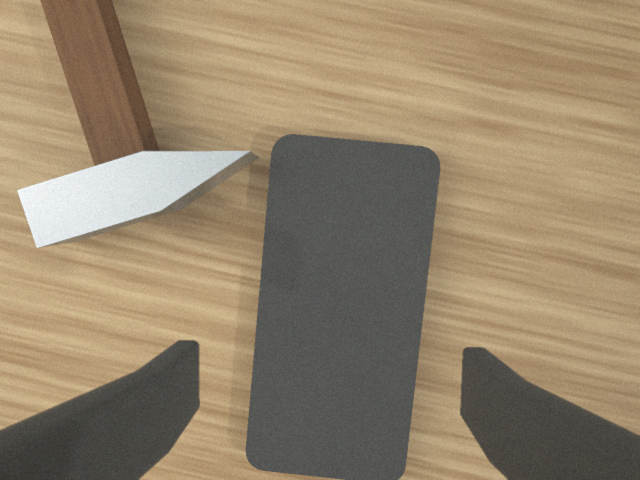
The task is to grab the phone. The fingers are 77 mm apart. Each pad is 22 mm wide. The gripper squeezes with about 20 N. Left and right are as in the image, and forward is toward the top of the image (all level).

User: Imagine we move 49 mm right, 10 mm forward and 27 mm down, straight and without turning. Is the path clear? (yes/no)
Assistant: yes
